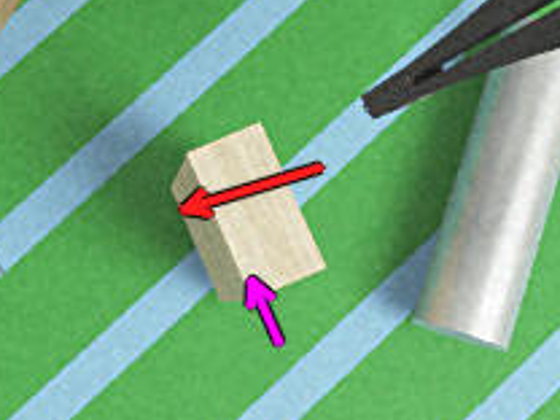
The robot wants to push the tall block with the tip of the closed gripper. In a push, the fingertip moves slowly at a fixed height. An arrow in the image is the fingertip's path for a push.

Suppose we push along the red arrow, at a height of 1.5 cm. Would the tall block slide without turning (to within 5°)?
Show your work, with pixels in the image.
The push goes from (319, 167) to (184, 209).
In the image, it goes mostly left.
The center of mass is at (238, 222). Projected to the push's height, it's at (229, 229).
The push's line passes above the center of mass.
Pushing left, above the center of mass, turns it counterclockwise.
Answer: No.
